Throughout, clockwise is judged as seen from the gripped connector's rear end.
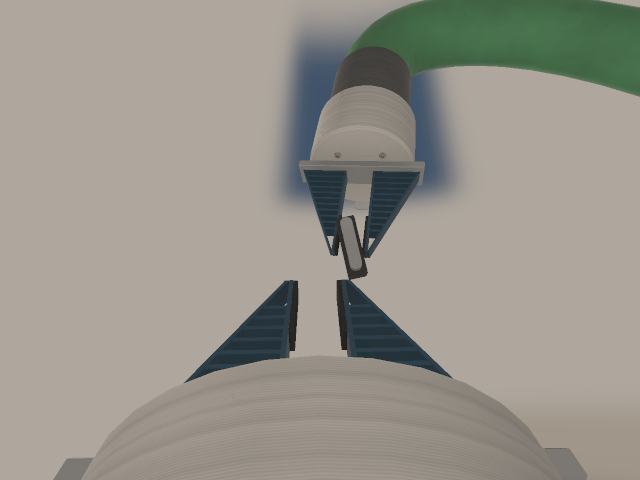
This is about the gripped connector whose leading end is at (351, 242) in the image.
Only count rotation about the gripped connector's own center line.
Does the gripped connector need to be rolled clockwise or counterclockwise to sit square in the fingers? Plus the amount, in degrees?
18 degrees counterclockwise
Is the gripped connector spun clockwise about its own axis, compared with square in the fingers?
Yes
